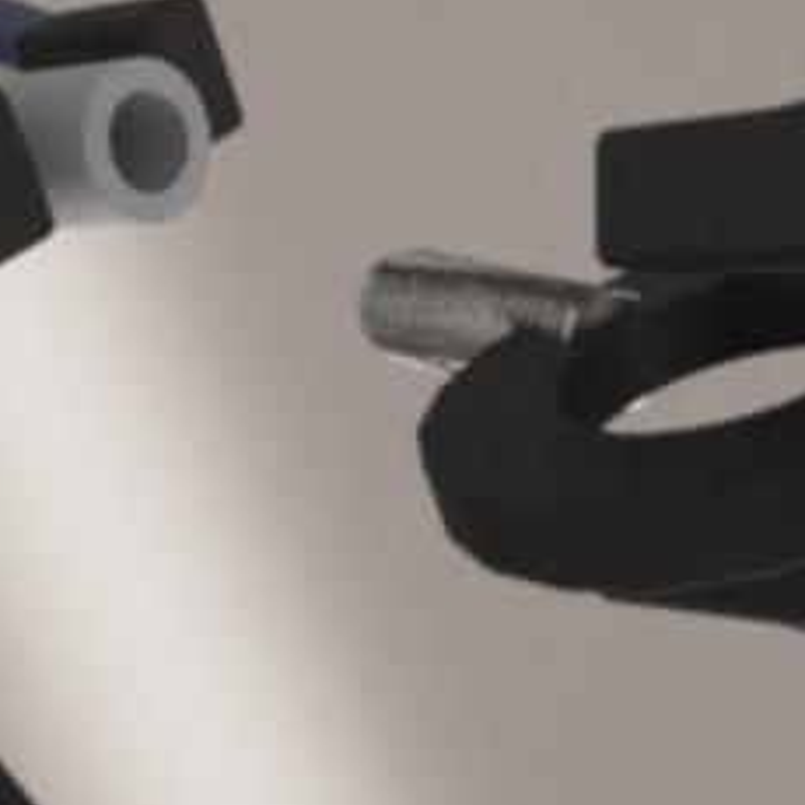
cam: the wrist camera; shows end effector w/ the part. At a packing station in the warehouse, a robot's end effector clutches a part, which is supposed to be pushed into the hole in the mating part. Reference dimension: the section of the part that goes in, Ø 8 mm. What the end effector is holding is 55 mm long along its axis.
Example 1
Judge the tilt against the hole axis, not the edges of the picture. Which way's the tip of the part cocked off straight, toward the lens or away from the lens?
Away

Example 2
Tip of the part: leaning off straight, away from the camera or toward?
Away

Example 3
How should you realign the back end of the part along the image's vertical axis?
Tilt it up

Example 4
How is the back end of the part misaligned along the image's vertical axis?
Tilted down

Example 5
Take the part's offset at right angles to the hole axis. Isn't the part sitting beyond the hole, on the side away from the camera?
No

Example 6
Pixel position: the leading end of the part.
(405, 303)

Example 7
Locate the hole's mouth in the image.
(149, 141)

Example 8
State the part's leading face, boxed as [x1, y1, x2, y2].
[357, 249, 452, 356]

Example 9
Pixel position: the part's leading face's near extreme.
(357, 304)

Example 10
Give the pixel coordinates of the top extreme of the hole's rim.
(146, 88)

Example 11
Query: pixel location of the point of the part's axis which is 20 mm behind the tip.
(560, 342)

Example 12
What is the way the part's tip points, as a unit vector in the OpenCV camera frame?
[-0.45, -0.12, 0.88]

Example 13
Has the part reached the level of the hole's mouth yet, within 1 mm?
no

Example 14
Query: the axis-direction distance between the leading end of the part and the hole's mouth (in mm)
27.6

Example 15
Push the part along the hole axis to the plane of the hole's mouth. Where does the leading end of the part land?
(146, 305)
